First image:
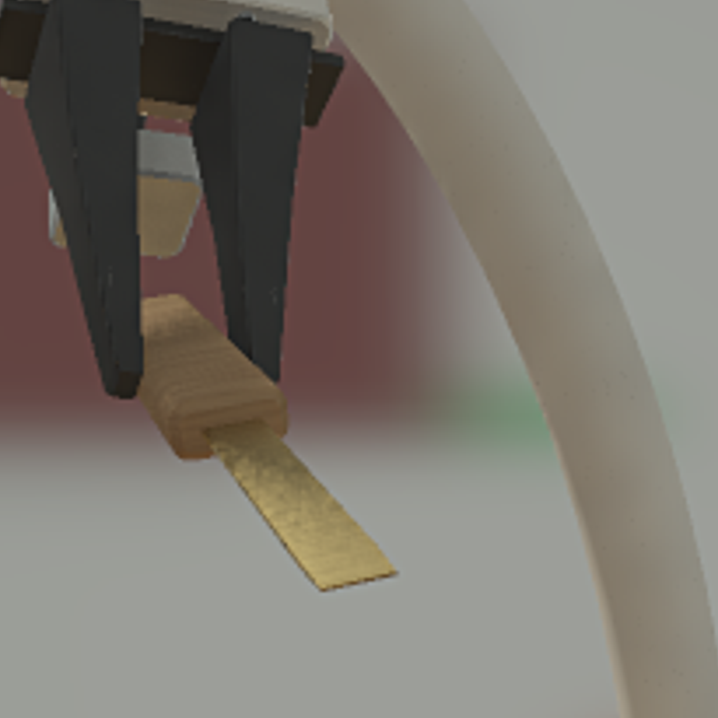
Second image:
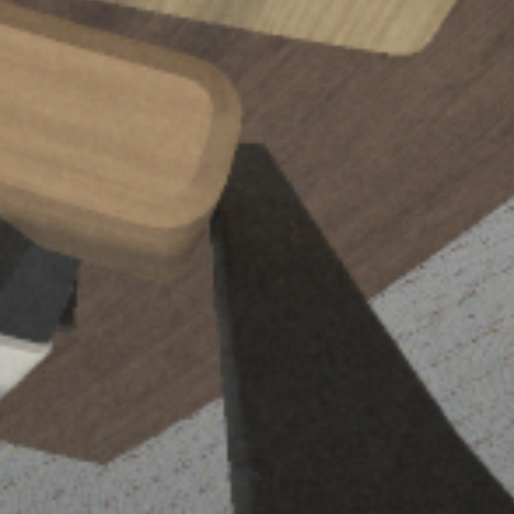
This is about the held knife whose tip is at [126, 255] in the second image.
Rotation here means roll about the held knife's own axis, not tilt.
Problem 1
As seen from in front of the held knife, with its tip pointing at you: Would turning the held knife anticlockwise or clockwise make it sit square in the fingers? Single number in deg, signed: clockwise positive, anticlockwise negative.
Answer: +17

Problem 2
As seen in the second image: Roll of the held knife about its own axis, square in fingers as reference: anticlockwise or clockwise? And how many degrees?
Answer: clockwise, 17 deg

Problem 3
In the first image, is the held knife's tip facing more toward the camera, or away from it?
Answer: toward

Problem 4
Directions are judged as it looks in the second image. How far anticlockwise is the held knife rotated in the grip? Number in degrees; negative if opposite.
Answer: -17

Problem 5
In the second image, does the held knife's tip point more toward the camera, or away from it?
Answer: away
